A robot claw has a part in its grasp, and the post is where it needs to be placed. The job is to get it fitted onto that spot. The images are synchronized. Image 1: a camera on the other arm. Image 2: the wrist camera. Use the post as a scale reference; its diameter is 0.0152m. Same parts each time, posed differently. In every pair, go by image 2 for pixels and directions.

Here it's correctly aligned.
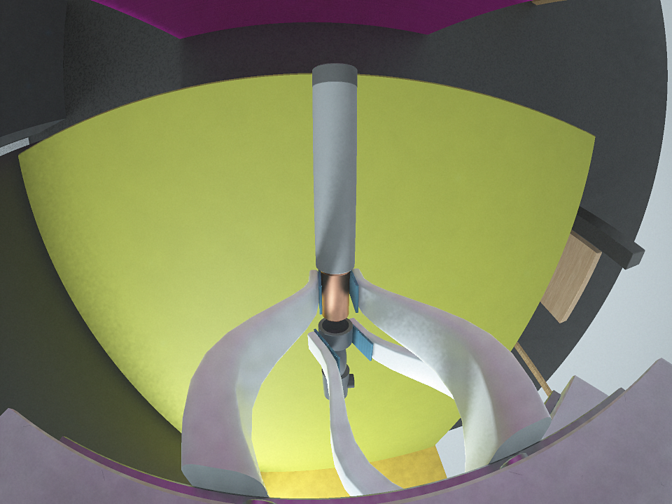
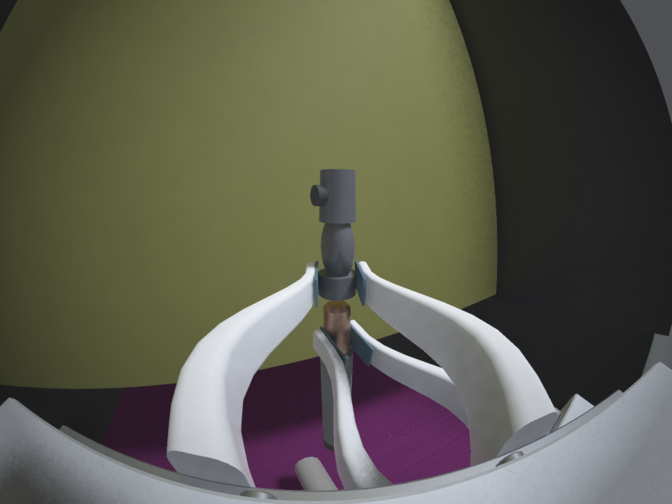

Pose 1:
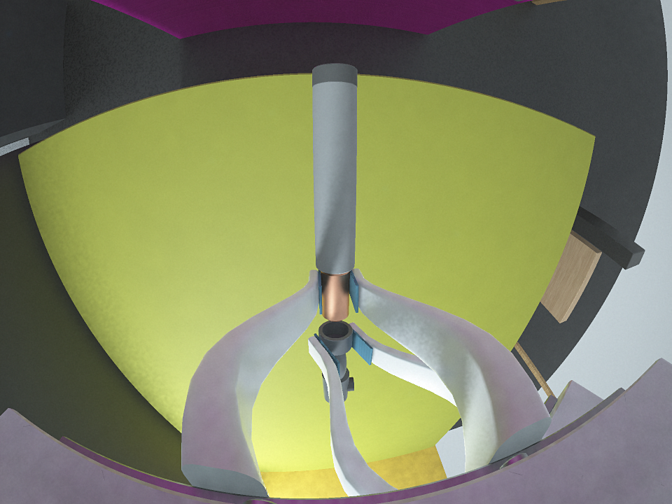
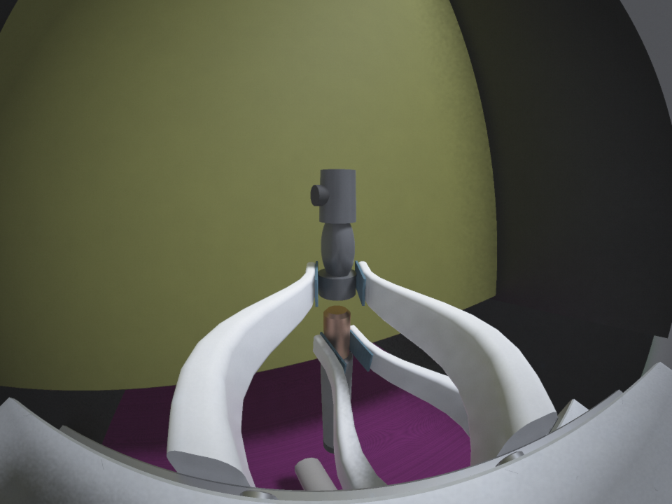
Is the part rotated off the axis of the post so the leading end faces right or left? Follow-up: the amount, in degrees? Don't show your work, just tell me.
0 degrees
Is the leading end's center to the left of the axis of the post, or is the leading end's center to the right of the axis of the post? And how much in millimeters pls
0.0 mm
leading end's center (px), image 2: (337, 293)

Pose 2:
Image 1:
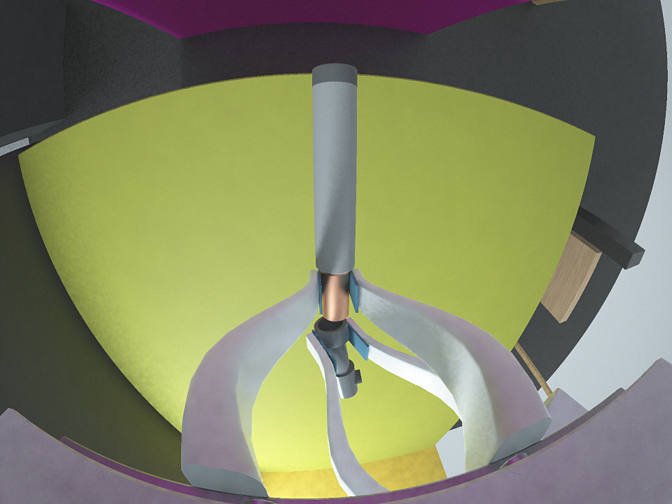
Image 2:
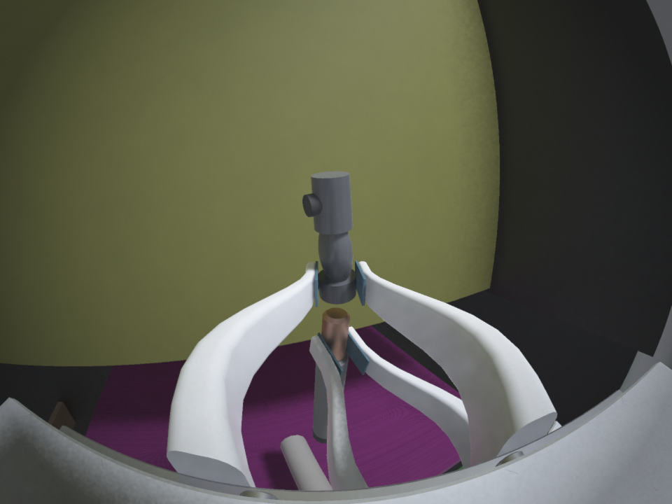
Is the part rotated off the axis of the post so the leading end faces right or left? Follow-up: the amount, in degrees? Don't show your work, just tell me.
7 degrees right
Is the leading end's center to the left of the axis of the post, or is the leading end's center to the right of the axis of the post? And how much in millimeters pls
0.4 mm left
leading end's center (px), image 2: (337, 293)
